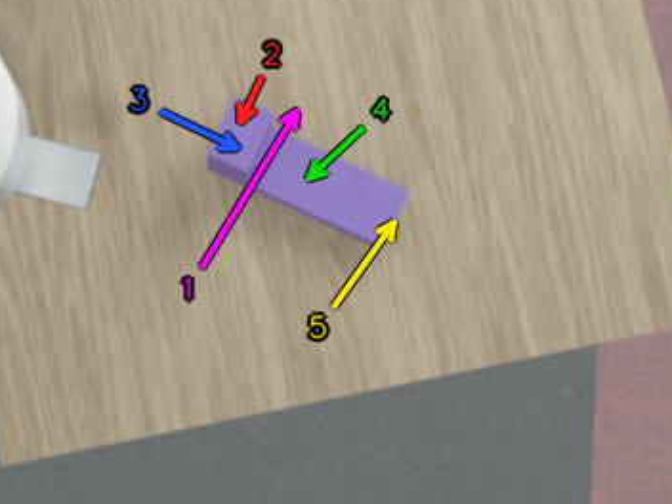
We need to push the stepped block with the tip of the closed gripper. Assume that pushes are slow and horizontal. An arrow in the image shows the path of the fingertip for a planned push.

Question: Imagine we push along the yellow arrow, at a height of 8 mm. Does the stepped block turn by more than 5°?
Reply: Yes
